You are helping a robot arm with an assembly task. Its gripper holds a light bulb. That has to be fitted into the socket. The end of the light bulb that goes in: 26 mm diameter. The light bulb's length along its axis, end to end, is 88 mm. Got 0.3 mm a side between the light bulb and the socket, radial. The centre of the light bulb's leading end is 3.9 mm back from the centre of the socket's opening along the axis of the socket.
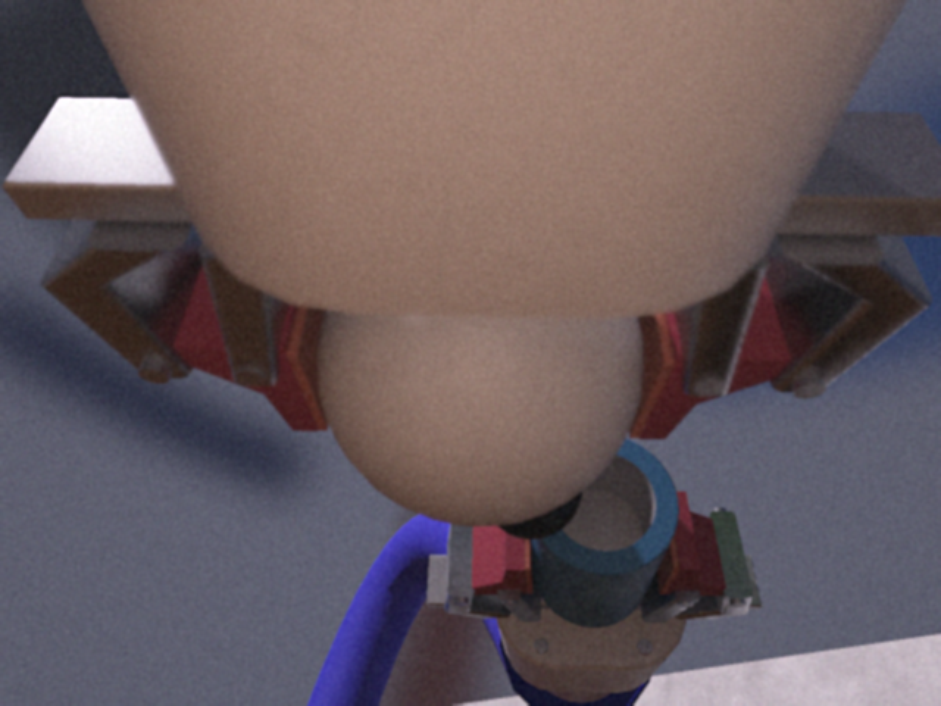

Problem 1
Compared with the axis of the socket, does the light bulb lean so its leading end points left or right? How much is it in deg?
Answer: 8° right

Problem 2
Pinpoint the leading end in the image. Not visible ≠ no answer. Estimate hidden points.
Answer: [532, 492]

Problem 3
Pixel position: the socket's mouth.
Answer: [602, 498]

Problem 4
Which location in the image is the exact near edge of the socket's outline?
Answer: [600, 550]

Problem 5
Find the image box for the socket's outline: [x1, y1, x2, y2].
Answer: [550, 452, 655, 550]

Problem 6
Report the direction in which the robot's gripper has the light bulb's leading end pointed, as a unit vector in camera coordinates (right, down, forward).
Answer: [0.24, 0.57, 0.79]

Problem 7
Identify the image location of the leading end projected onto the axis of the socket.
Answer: [603, 493]

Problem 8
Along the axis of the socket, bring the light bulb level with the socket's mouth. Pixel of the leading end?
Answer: [532, 498]
